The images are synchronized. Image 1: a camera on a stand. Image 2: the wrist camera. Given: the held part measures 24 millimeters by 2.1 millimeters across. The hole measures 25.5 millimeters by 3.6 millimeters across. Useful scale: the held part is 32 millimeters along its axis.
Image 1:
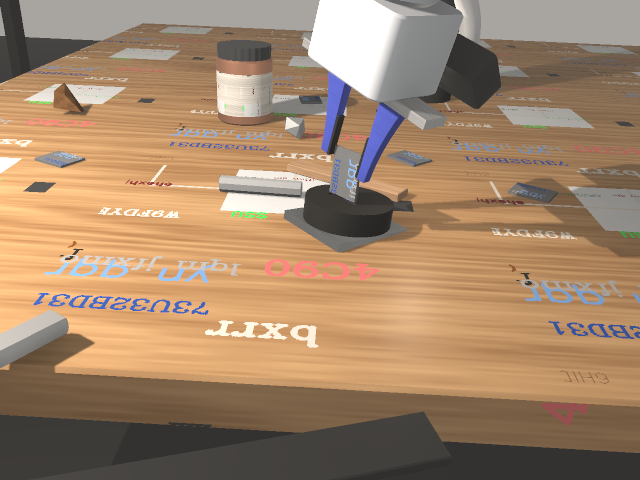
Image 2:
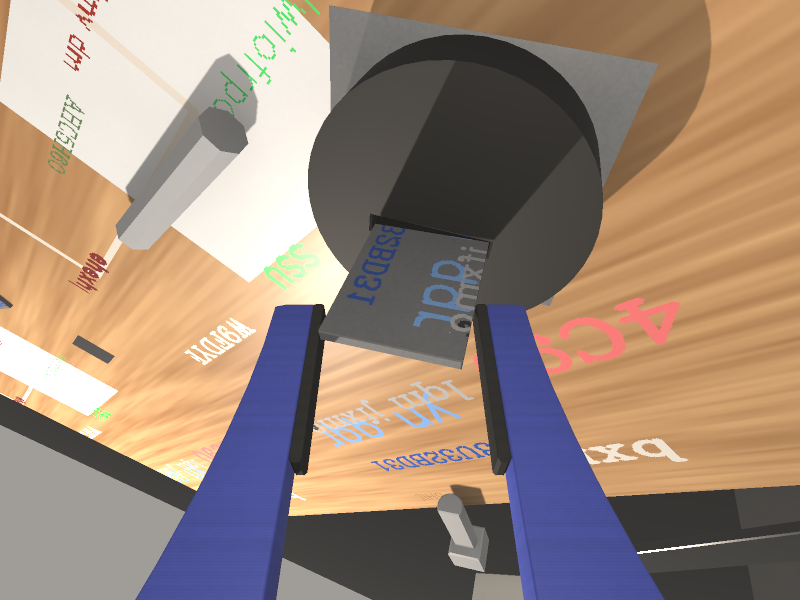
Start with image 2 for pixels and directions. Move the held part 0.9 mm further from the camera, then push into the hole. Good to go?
No. Twist the held part 4.6° clockwise, as seen from its tail end. Then make that move, and guide it straight in.
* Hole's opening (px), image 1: (340, 198)
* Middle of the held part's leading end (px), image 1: (342, 196)
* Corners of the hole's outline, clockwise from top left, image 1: (327, 192), (331, 191), (355, 204), (351, 205)
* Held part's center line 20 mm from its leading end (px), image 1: (346, 167)
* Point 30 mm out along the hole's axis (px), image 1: (346, 154)
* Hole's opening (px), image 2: (429, 236)
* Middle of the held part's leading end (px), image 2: (430, 236)
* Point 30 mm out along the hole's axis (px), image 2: (390, 338)
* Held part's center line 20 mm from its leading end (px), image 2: (406, 300)
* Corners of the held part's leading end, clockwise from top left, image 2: (375, 223), (489, 241), (487, 250), (375, 231)
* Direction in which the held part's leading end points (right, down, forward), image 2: [0.26, -0.67, 0.70]
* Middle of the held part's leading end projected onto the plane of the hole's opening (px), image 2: (431, 233)
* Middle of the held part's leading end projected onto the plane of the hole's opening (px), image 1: (342, 198)
